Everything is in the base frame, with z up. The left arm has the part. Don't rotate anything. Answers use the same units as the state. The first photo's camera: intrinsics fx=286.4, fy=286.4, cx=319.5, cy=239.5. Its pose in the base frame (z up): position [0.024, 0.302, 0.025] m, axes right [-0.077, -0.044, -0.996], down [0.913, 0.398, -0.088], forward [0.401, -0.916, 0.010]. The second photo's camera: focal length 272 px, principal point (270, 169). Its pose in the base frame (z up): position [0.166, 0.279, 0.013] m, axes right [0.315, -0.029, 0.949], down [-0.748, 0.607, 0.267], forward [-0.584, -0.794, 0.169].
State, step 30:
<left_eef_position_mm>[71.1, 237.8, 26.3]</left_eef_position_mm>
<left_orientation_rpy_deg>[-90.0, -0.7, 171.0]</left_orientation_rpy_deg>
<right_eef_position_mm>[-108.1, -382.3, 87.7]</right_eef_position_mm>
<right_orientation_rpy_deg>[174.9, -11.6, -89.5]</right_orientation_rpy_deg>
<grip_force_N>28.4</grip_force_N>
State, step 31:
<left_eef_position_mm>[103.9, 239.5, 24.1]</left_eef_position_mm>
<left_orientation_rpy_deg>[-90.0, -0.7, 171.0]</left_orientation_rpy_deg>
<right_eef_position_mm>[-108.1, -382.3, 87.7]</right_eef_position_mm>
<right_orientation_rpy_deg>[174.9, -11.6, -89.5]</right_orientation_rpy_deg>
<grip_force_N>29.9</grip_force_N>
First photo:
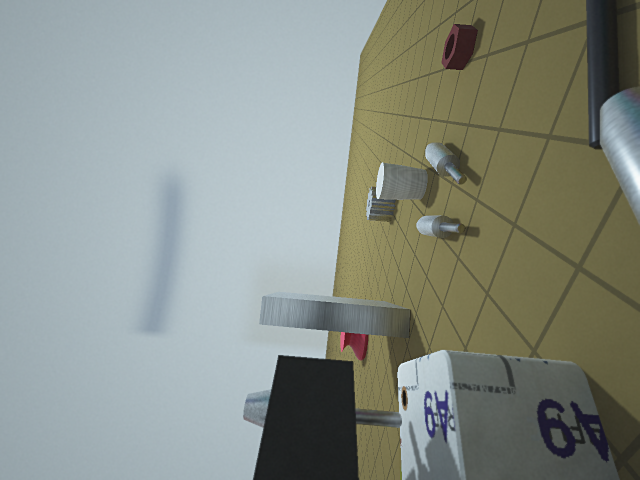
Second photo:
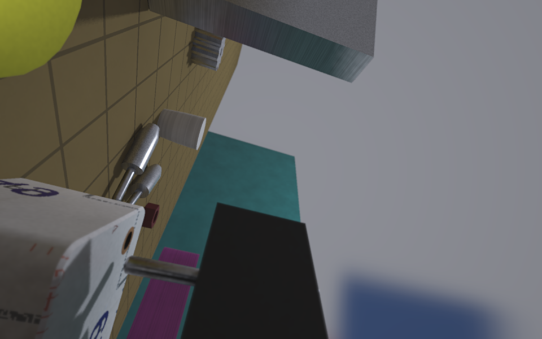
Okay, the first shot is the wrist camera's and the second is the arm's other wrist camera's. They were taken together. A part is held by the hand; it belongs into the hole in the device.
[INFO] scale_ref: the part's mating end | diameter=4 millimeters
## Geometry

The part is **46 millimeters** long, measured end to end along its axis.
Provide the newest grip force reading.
29.9 N

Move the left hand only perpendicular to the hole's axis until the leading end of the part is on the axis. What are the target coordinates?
[102.8, 232.9, 24.1]

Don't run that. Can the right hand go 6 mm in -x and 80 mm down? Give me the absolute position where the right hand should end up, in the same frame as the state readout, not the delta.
[-114.1, -382.3, 7.7]
